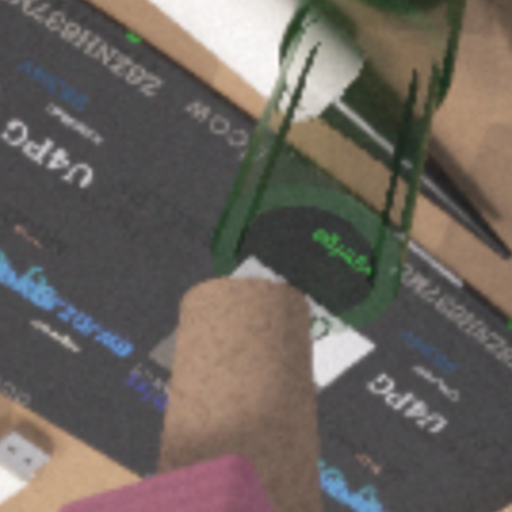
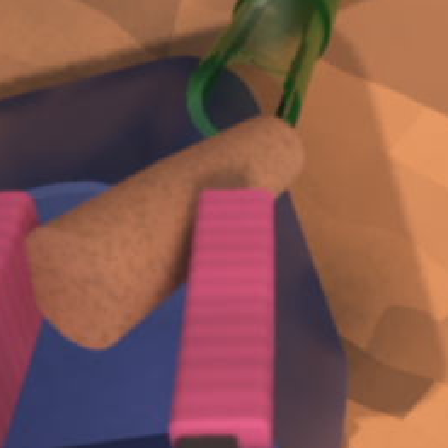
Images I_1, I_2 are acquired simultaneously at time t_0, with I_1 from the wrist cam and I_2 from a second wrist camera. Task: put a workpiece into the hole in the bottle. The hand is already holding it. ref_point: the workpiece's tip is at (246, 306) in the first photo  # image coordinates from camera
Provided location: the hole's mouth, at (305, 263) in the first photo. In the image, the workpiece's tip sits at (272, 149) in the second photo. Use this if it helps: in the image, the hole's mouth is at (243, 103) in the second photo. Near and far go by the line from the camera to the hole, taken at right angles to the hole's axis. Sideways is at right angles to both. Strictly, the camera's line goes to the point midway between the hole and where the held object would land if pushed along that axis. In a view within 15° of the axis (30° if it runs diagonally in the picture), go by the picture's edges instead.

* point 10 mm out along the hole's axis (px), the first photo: (289, 321)
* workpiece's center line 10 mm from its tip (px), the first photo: (241, 403)
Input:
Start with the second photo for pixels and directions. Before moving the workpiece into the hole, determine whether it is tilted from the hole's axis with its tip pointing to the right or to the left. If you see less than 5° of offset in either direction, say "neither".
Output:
right
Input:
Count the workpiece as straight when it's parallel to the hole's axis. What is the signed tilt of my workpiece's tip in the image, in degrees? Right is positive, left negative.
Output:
22°
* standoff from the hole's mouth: 17.4 mm
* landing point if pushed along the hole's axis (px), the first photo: (280, 203)
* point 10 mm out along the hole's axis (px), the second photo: (231, 126)
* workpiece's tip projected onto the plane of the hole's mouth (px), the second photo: (287, 106)
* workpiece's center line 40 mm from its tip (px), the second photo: (87, 277)
